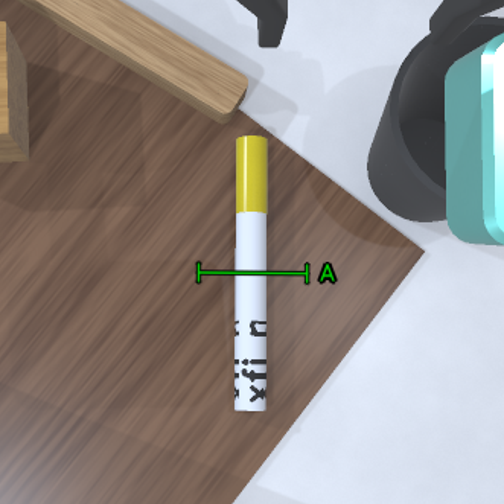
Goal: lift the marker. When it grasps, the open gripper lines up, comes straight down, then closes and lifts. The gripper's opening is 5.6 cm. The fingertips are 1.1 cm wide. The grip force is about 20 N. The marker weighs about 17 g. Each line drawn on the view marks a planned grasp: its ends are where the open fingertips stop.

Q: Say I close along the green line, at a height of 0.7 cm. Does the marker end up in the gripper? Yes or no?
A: Yes
